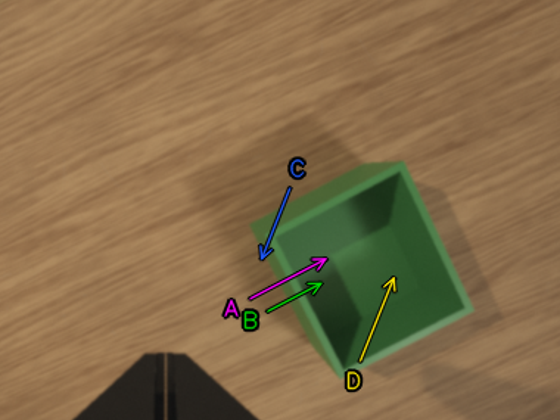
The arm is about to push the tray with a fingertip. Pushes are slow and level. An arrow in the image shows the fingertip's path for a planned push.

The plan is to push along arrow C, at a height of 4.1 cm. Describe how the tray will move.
It slides, and turns counterclockwise by about 20° (seen from above).

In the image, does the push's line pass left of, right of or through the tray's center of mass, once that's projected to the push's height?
Left of it

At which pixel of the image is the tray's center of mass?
(349, 262)

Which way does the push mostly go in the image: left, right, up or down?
down

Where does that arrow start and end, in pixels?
From (289, 188) to (261, 258)
